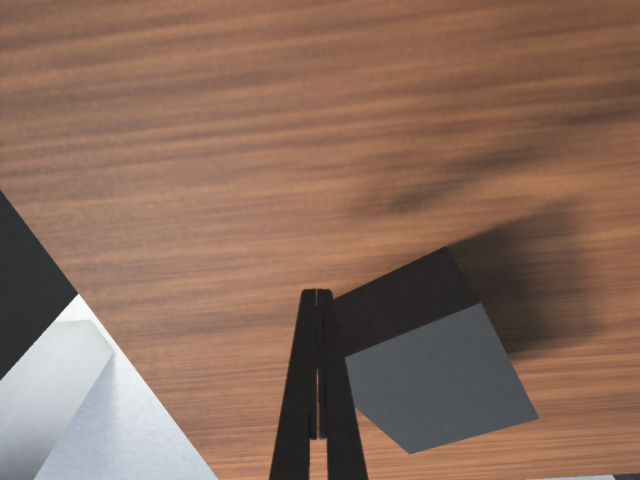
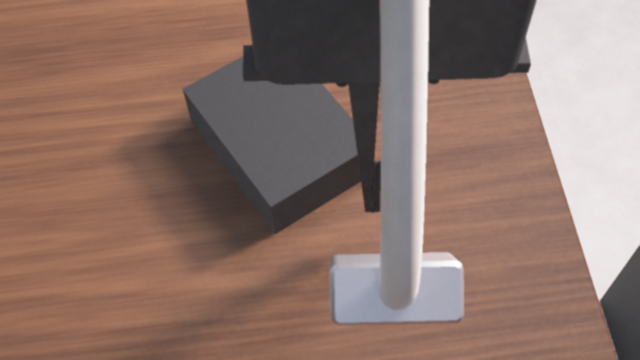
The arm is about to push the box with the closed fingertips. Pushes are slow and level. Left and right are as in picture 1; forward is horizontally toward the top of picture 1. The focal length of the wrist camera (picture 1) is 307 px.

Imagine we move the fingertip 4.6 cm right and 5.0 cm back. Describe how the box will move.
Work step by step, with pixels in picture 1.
The push goes from (316, 293) to (425, 378).
In picture 1, it goes mostly right.
The center of mass is at (425, 363). Projected to the push's height, it's at (432, 386).
The push's line passes through the center of mass.
Pushing right, through the center of mass, slides it with almost no turn.
Answer: It slides along with almost no turn.
